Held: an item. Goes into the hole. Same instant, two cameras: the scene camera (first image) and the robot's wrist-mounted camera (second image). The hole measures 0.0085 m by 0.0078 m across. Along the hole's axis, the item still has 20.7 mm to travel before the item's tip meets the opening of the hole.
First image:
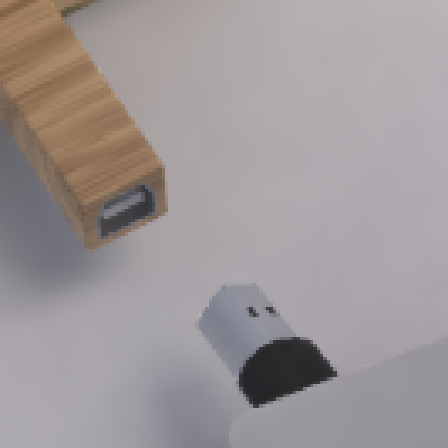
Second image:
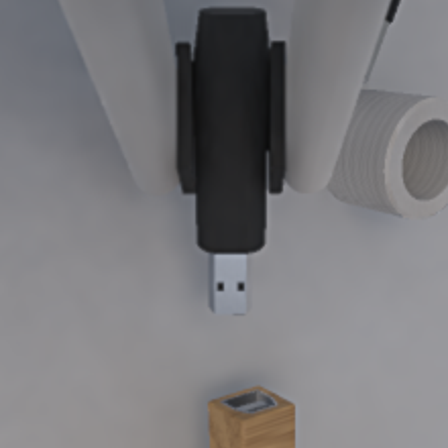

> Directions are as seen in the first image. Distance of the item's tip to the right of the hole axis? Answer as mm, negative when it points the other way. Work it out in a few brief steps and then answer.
Tip at [228, 303], hole at [126, 209]
Gap along the axis ≈ 20.7 mm
Pushed straight in, it lands at [154, 194]
Its miss has a component of 31.7 px to the right
Scale that way ≈ 7.18 px/mm
Offset = 31.7 / 7.18 = 4.4 mm
So: 4.4

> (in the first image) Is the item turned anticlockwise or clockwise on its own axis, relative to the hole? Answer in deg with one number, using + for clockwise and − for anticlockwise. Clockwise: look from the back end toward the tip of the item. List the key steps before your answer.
Across its tip, its midline runs from [217, 322] to [240, 283]
Matched to the hole, that would run from [230, 318] to [226, 287]
So it's rolled about 36° clockwise
So: 36

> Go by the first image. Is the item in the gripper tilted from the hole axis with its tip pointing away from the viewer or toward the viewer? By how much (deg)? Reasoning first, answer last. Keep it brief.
If it were straight, the item would be seen about 62° from end-on
It's seen about 58° from end-on
Its back end leans 62 - 58 = 4° toward the viewer, so its tip points away from the viewer
So: away, 4°
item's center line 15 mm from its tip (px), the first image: [286, 379]
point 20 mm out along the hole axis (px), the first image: [197, 314]
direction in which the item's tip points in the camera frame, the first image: [-0.53, -0.67, 0.52]
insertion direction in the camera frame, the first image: [-0.51, -0.73, 0.45]
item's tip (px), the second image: [230, 307]
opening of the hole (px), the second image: [251, 402]
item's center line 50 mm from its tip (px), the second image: [232, 14]
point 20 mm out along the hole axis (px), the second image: [249, 305]
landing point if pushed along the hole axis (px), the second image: [233, 408]
